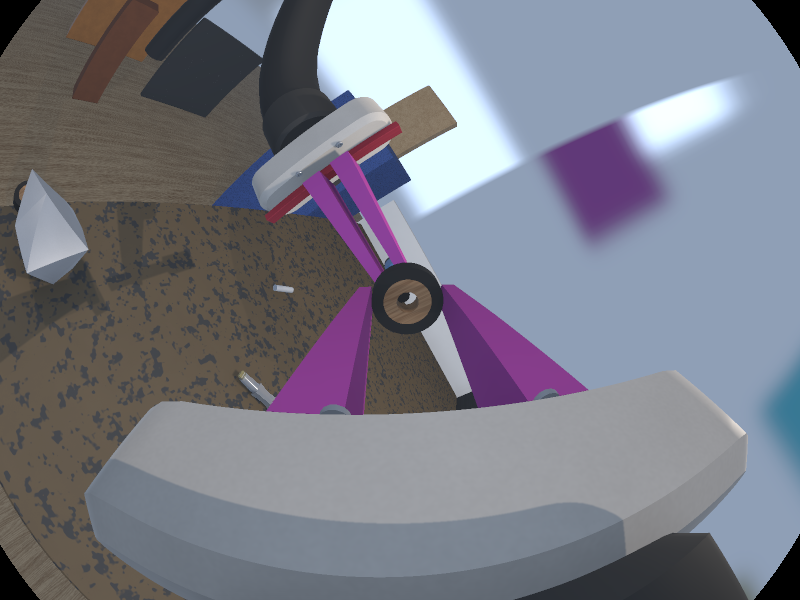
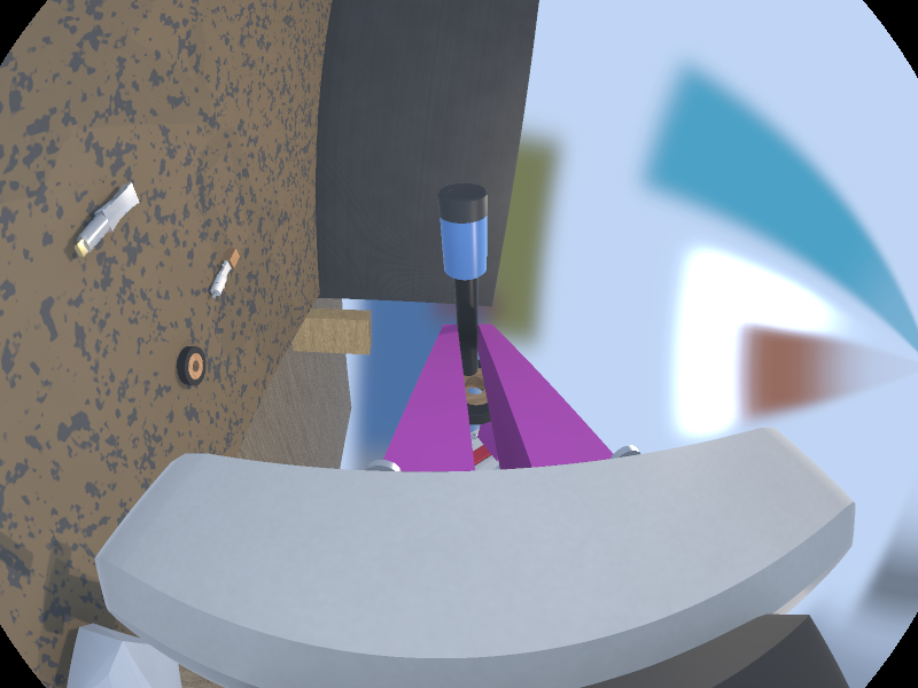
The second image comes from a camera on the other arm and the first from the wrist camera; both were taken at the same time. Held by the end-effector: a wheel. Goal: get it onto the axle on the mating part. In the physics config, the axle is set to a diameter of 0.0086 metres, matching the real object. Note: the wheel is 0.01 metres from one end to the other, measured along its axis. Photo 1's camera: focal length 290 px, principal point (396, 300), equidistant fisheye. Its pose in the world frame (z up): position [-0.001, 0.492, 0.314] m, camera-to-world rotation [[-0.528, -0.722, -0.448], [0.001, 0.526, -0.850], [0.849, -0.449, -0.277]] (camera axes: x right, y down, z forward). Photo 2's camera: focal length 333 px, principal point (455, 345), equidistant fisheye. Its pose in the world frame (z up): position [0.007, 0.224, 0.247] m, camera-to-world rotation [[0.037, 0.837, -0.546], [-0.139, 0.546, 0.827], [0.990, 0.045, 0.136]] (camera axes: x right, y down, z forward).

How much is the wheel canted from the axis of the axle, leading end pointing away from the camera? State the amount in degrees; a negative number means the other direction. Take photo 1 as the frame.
-4.0

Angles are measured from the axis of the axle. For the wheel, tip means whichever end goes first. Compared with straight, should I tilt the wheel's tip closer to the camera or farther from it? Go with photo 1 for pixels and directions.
Farther from the camera.

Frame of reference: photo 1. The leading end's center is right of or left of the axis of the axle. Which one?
Right

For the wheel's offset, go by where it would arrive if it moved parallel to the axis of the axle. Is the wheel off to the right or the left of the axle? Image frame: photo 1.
It's off to the right.

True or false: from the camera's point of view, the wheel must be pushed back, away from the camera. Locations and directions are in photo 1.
True

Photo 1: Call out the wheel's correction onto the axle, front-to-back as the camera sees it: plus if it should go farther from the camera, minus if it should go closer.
+2.8 mm

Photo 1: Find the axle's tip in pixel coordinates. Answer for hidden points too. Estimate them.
(401, 295)

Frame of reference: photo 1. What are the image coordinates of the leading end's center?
(406, 294)

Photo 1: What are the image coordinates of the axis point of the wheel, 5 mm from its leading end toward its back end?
(407, 298)

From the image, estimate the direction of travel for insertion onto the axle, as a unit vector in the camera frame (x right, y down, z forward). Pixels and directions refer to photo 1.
[-0.06, -0.31, 0.95]

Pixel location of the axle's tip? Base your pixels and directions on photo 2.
(468, 369)

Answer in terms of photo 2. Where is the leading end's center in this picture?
(475, 385)

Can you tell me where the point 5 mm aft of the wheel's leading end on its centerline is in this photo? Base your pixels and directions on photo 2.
(474, 390)

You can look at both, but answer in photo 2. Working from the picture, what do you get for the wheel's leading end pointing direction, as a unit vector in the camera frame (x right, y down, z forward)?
[0.02, -0.64, -0.77]

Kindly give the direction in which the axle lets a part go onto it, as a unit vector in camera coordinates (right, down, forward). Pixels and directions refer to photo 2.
[-0.05, -0.68, -0.73]

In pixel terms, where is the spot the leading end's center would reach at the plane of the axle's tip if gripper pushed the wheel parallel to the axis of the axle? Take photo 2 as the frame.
(475, 372)

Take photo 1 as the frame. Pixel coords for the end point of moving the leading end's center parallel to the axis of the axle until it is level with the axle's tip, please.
(404, 289)
